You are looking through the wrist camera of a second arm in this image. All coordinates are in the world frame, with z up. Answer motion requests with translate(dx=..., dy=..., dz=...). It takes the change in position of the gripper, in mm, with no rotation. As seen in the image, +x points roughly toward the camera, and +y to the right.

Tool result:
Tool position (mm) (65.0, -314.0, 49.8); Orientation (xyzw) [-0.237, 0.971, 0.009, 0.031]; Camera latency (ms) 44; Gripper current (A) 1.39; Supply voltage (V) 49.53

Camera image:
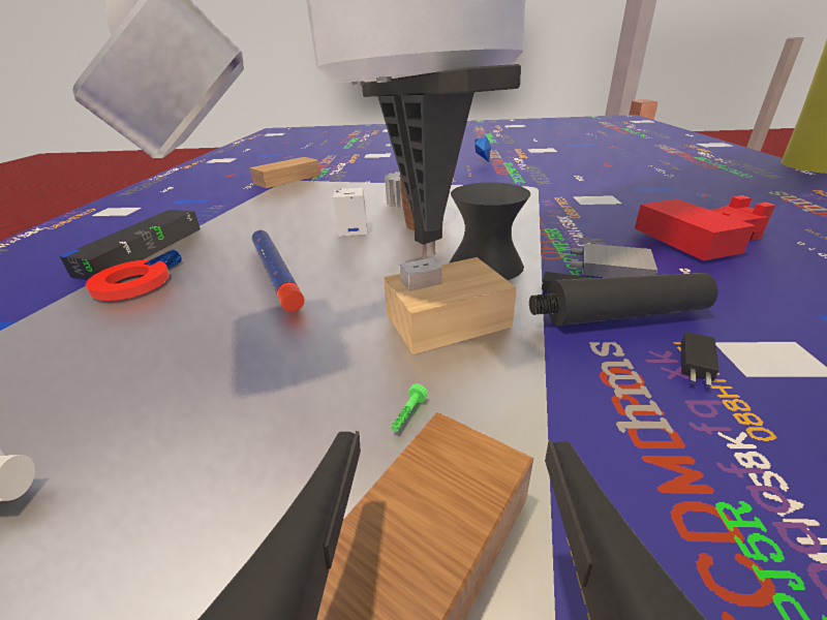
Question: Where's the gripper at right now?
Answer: (65.0, -314.0, 49.8)
